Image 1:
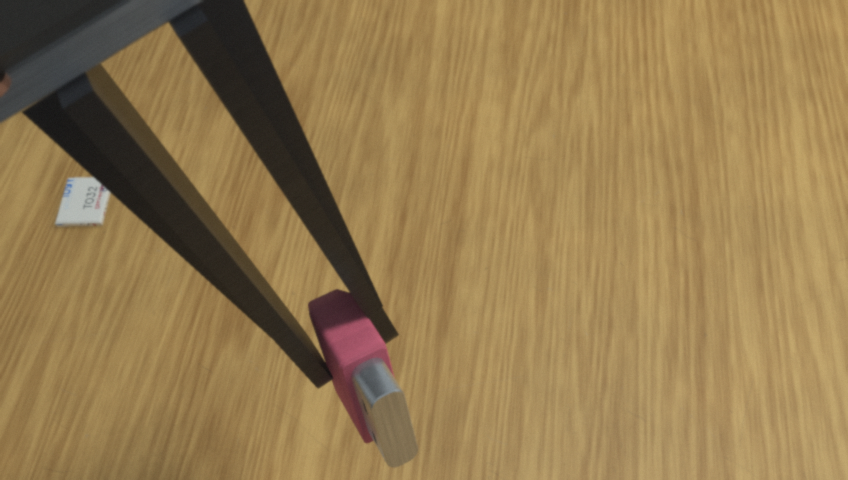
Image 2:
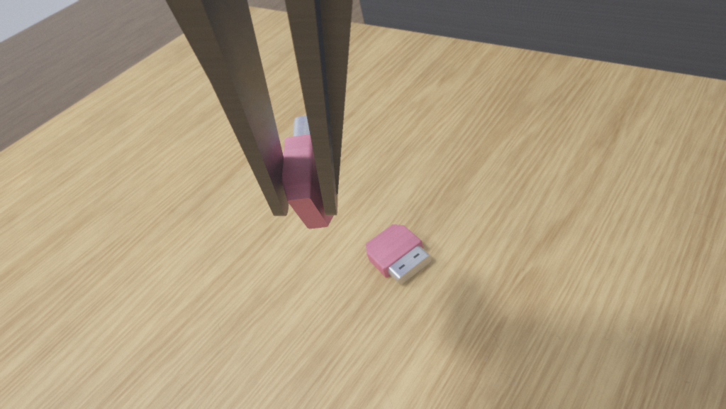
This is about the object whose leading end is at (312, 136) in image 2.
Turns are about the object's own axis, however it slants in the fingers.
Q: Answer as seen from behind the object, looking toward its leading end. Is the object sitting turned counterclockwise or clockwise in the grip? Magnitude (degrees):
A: 12 degrees counterclockwise
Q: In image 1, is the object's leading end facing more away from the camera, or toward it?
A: toward
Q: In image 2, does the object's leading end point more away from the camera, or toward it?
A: away
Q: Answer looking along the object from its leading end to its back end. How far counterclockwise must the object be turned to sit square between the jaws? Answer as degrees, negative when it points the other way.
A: 12
